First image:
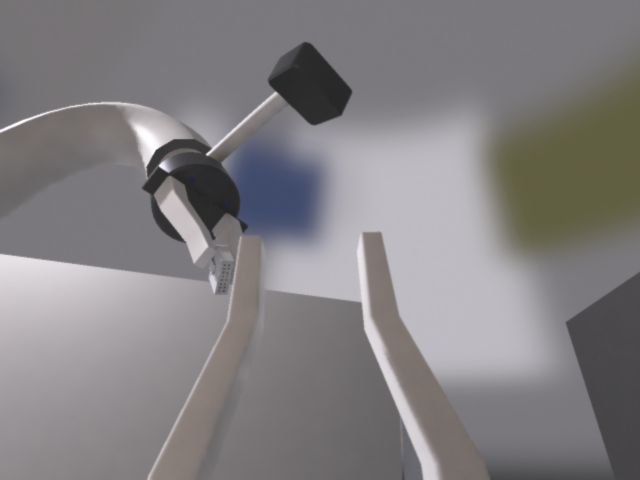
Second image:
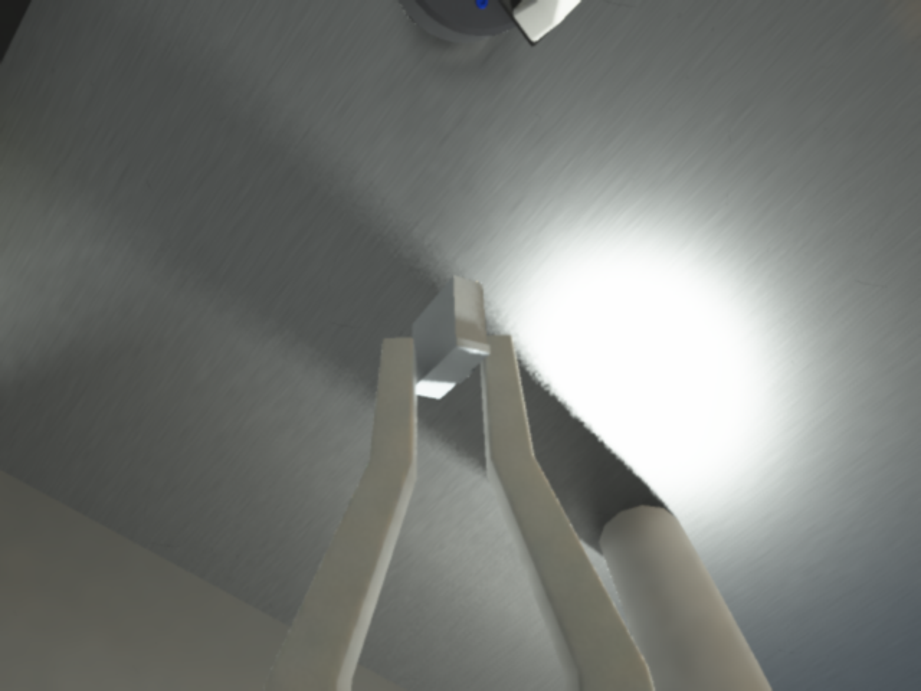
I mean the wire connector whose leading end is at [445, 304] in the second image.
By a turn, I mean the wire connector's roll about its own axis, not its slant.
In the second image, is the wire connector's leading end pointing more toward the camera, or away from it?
Away

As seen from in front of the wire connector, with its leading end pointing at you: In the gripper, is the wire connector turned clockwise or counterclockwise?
Counterclockwise
